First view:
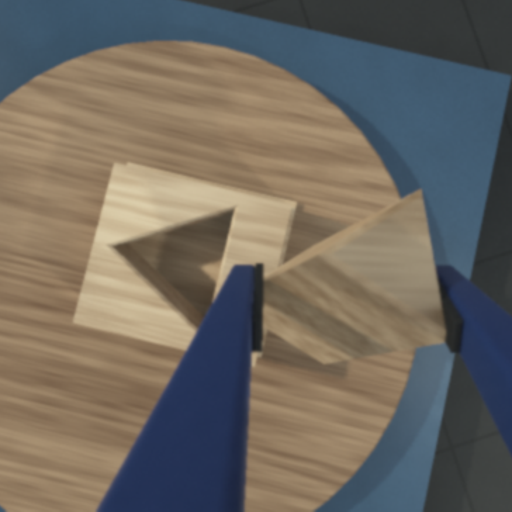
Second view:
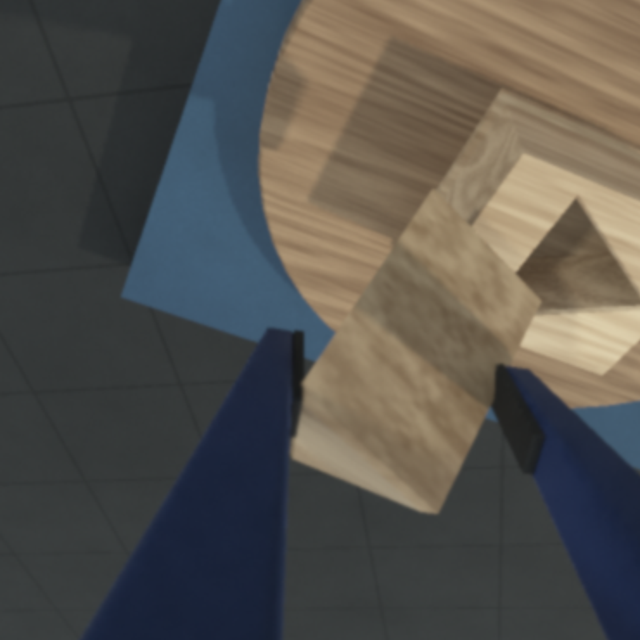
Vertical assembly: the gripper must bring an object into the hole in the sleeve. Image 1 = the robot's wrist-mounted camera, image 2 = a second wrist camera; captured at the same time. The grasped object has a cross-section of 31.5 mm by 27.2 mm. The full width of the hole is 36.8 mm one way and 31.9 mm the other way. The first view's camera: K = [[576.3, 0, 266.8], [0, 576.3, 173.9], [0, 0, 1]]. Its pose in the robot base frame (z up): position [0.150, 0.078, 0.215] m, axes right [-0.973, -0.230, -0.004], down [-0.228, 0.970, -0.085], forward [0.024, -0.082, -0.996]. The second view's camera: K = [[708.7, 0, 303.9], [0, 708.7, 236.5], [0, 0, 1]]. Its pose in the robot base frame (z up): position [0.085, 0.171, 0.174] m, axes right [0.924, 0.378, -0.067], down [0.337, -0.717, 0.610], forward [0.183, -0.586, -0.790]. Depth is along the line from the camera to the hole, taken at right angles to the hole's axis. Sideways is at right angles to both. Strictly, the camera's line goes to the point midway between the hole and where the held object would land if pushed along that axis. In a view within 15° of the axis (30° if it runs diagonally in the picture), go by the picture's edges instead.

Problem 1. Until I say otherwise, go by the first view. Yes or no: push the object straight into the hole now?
No. Tilt the object's tail end 25 degrees left and 17 degrees down in the image, pivoting on its leading end. Twist it 13 degrees clockwise, as seen from its tail end. Move the object 29 mm left and 10 mm up in the image. Then guide it straight in.

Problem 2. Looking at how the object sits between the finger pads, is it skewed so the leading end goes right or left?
Left

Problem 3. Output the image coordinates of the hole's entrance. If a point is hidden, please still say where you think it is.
[183, 263]

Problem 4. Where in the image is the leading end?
[285, 303]

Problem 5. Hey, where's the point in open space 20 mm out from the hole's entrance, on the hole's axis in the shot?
[171, 268]

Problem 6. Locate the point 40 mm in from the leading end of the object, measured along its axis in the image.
[373, 268]

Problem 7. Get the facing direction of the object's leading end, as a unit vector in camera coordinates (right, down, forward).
[-0.43, 0.36, 0.83]

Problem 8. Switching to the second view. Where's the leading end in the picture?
[459, 253]

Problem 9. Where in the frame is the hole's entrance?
[567, 277]

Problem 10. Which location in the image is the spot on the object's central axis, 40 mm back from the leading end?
[364, 412]

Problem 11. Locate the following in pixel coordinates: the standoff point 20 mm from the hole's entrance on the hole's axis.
[590, 342]

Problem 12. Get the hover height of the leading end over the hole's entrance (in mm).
11 mm

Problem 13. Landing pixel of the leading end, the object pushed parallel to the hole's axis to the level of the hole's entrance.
[454, 221]

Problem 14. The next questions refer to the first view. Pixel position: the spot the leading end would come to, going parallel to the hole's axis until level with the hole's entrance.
[284, 298]

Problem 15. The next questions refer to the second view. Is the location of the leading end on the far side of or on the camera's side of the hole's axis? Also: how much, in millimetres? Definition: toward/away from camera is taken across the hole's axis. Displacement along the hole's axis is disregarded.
Camera's side, 23 mm

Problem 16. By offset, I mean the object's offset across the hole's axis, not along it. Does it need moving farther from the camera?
Yes.
